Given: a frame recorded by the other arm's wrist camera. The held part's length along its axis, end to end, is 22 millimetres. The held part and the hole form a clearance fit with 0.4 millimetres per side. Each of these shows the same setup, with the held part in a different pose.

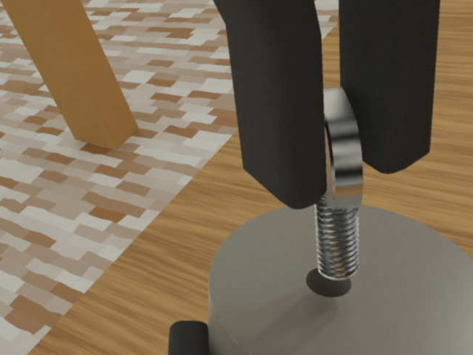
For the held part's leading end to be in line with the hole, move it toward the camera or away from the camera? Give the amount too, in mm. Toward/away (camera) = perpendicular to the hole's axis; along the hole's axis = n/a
Away, 1 mm
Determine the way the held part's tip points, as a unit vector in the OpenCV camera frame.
[0.14, 0.81, 0.57]

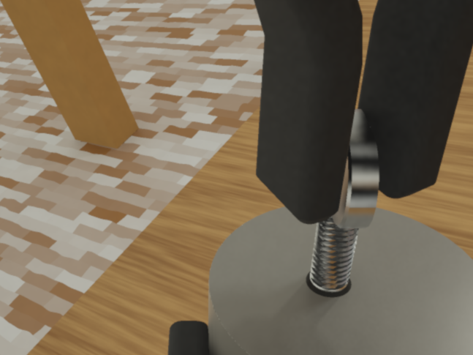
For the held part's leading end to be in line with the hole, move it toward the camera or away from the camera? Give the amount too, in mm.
0 mm
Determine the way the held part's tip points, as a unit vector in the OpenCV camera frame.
[0.00, 0.79, 0.62]

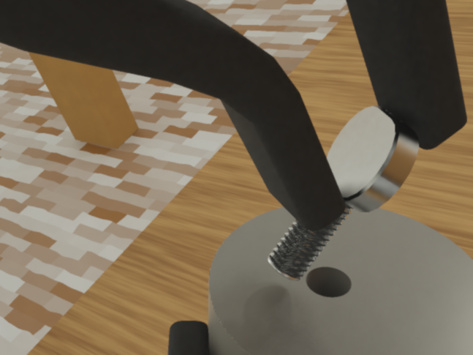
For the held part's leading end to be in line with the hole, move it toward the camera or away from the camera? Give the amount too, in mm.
Away, 2 mm
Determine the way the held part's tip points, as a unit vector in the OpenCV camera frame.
[-0.53, 0.78, 0.34]

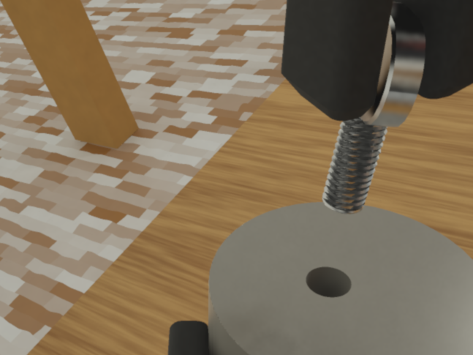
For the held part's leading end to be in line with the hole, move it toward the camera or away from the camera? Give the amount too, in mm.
0 mm
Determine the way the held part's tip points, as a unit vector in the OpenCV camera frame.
[-0.11, 0.82, 0.56]

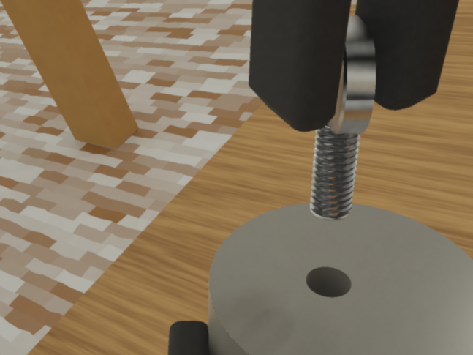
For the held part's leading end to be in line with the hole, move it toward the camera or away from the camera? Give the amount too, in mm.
Toward, 1 mm
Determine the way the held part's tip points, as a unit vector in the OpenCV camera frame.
[0.02, 0.84, 0.54]
